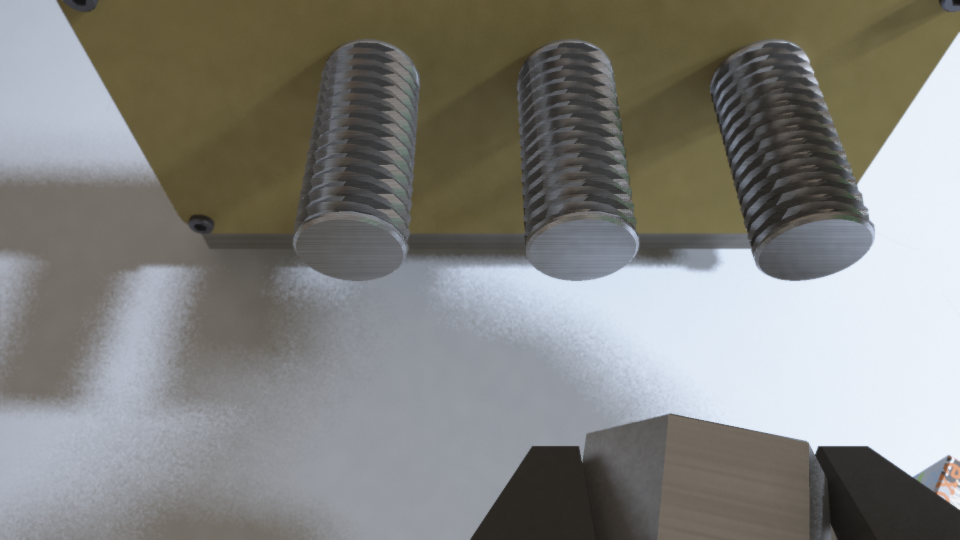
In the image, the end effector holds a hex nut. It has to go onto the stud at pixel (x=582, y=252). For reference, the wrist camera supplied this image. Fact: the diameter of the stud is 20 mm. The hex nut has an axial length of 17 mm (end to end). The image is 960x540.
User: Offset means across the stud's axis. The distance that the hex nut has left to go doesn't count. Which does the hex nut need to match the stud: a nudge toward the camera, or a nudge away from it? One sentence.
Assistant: It needs a nudge toward the camera.

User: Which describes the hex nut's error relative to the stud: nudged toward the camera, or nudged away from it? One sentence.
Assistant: It's nudged away from the camera.

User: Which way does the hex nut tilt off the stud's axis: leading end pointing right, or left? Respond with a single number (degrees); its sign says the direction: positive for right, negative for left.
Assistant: 13

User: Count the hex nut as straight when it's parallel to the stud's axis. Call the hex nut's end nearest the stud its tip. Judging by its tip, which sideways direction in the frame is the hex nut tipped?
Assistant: Right

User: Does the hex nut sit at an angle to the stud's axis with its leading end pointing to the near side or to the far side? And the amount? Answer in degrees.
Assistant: 2° to the near side

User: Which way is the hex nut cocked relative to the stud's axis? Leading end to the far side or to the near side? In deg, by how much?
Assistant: 2° to the near side

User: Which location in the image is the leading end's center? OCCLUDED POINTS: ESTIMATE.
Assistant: (705, 456)

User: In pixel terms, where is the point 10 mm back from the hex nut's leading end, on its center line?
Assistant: (701, 523)

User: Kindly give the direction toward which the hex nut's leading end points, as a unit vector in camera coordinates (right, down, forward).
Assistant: [0.21, -0.86, 0.47]

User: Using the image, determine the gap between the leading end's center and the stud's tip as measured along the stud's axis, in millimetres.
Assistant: 33.0

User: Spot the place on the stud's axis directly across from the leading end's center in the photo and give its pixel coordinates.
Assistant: (600, 438)

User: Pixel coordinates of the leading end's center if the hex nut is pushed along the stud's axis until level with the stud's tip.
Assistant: (673, 277)
